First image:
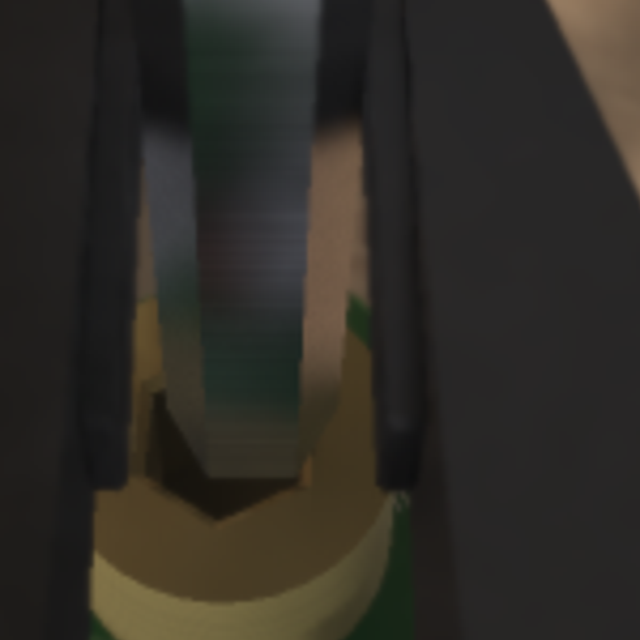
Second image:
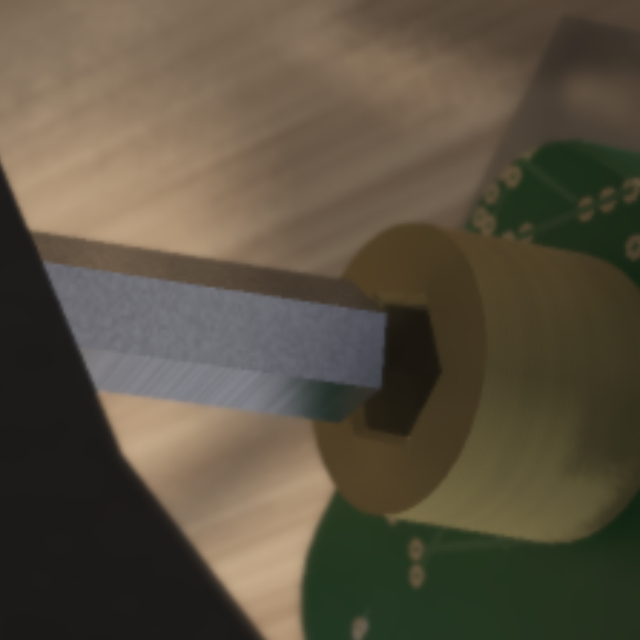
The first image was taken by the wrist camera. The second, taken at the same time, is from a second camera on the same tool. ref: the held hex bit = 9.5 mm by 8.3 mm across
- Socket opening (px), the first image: (224, 432)
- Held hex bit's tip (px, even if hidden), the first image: (252, 411)
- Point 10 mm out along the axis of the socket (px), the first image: (218, 347)
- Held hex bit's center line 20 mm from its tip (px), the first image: (252, 235)
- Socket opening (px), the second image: (388, 366)
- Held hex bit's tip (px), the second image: (352, 352)
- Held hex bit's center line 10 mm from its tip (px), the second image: (214, 332)
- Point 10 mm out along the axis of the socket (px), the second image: (251, 341)
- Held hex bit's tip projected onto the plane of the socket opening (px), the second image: (403, 361)
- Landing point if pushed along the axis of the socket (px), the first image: (253, 441)

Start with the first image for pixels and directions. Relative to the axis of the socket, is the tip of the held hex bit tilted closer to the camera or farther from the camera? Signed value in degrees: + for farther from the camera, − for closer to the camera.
3

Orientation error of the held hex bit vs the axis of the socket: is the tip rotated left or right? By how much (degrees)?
1° left

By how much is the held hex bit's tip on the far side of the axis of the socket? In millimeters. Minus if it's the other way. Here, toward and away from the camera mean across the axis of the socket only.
-1

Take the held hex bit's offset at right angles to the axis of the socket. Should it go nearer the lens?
No

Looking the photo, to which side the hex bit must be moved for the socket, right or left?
Left

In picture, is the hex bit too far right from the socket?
Yes
